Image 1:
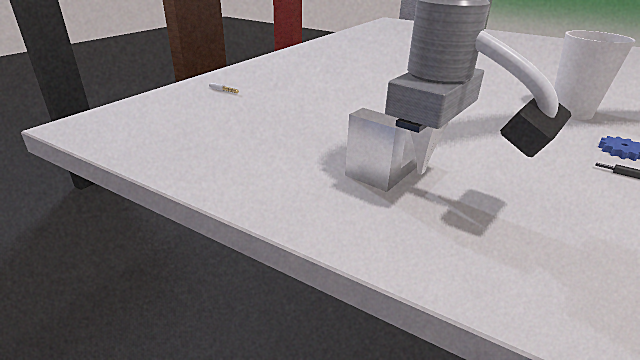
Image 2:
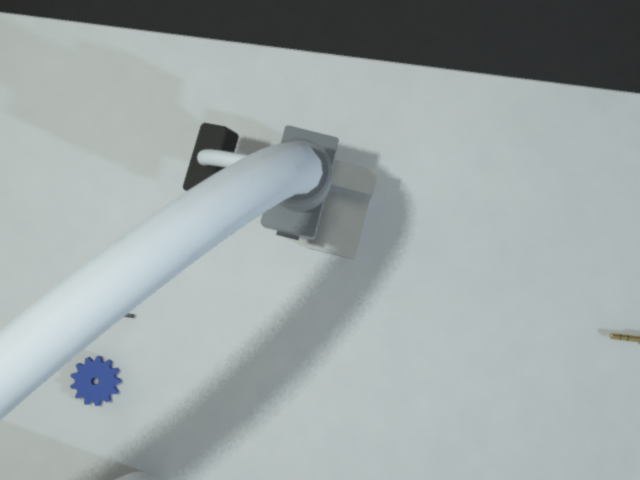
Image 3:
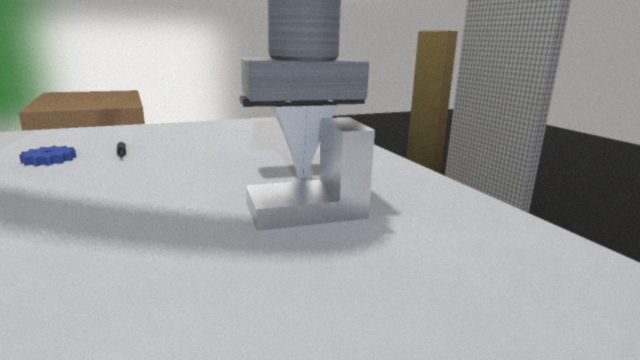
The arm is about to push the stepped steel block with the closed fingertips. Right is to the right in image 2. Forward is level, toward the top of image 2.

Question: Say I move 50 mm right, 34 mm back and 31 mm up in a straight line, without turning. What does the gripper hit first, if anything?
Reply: The stepped steel block
